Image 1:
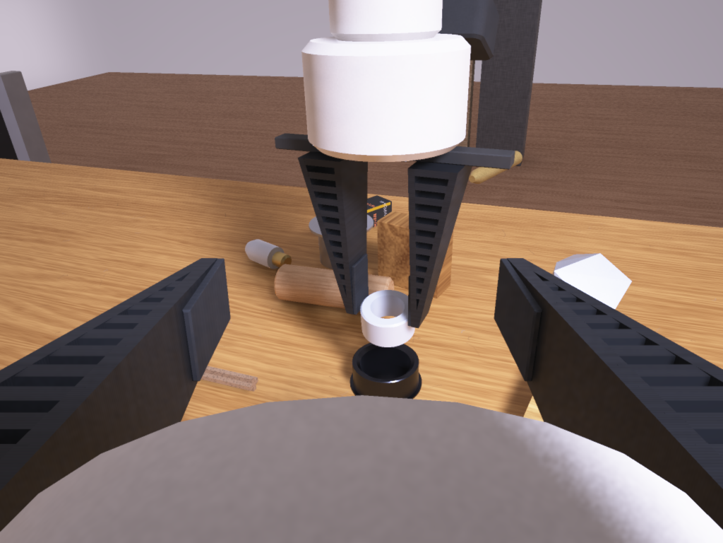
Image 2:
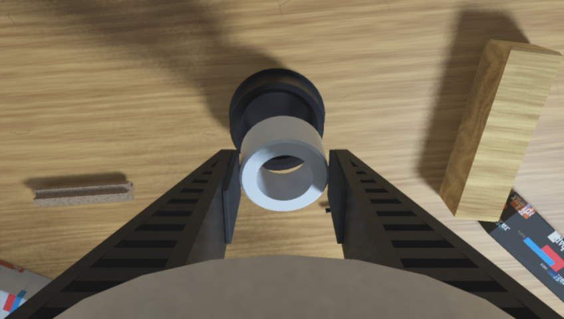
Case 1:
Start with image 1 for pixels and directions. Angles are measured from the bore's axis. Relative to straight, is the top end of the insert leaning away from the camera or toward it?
It leans 10 degrees toward the camera.
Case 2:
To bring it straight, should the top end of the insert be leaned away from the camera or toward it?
Lean it 10 degrees away from the camera.
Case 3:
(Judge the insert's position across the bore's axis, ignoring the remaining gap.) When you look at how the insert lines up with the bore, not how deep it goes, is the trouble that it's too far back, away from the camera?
No
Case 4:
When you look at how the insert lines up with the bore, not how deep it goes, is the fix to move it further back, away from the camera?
Yes
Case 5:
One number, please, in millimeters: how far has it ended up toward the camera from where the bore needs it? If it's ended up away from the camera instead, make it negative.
+1 mm
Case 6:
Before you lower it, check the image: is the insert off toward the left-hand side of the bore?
No
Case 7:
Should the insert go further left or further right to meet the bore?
left
